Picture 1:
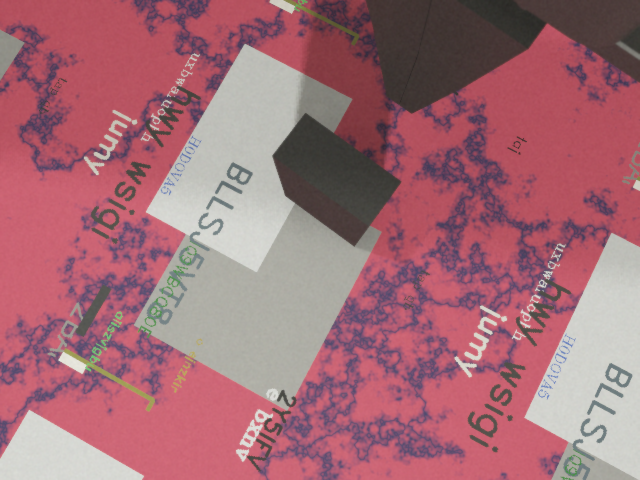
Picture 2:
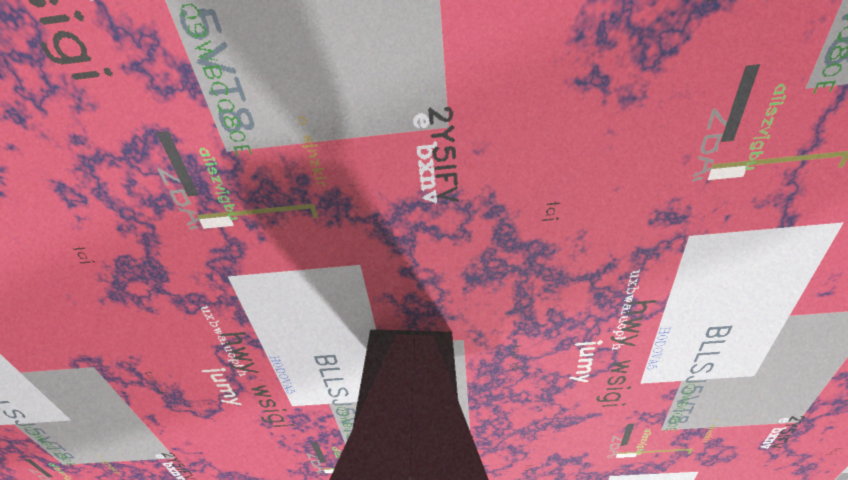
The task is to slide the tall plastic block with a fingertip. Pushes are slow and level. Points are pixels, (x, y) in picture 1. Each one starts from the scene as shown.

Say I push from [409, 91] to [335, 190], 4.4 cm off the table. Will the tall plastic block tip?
Yes

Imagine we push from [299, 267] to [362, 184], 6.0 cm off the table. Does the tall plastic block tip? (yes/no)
yes
